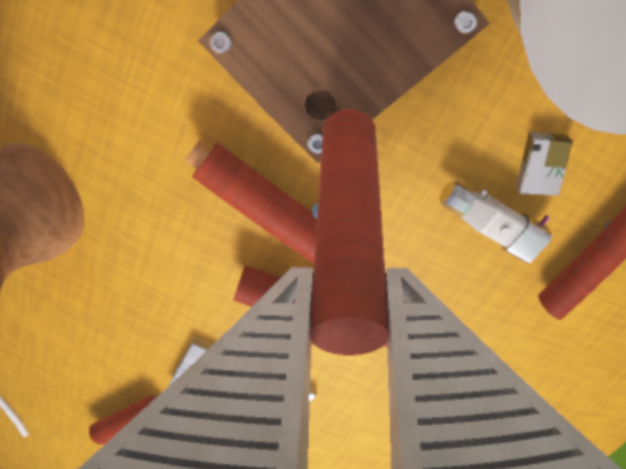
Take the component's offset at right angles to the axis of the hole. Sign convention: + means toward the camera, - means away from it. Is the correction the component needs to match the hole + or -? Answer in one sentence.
The correction is +.
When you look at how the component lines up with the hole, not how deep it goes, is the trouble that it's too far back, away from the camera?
Yes
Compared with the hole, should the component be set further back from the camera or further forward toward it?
Further forward
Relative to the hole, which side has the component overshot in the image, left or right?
Right
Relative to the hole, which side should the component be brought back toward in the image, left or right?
Left
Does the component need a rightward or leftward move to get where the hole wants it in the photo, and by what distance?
Leftward, 10 mm
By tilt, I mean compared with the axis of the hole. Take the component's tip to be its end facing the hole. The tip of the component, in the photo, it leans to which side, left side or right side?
left
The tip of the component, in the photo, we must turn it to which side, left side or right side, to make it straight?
right
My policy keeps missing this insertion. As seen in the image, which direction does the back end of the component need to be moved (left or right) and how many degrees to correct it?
Left, 5 degrees
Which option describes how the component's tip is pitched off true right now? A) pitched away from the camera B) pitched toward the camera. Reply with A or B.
B
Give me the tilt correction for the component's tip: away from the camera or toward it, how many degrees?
Away from the camera, 14°
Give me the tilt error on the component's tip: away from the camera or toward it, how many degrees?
Toward the camera, 14°
